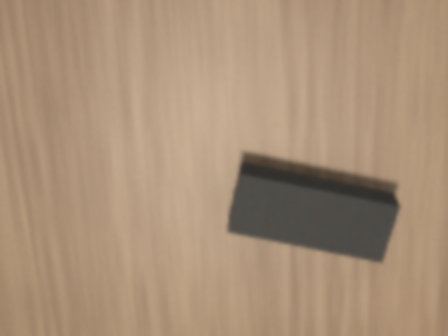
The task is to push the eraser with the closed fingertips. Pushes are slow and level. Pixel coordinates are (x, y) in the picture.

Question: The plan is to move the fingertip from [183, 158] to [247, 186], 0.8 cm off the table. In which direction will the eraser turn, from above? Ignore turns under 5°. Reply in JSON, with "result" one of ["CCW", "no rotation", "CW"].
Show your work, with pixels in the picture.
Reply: In the picture, it goes mostly right.
The center of mass is at [311, 212].
The push's line passes through the center of mass.
Pushing right, through the center of mass, slides it with almost no turn.
Answer: {"result": "no rotation"}
